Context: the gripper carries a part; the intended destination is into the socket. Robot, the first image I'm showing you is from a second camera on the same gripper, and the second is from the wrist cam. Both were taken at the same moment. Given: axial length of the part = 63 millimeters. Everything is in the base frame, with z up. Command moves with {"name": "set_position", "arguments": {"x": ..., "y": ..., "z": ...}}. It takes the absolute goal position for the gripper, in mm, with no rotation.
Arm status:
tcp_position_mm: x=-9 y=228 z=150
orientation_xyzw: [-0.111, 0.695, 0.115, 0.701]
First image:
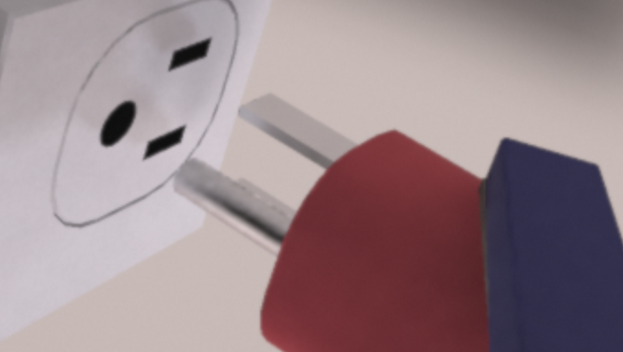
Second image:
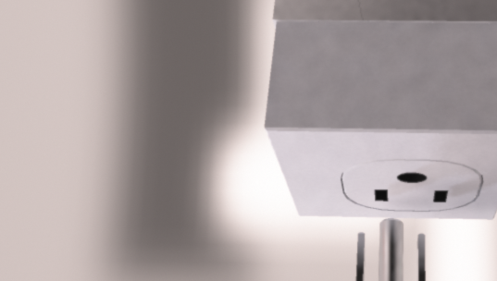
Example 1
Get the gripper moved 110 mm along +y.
{"name": "set_position", "arguments": {"x": -9, "y": 338, "z": 150}}
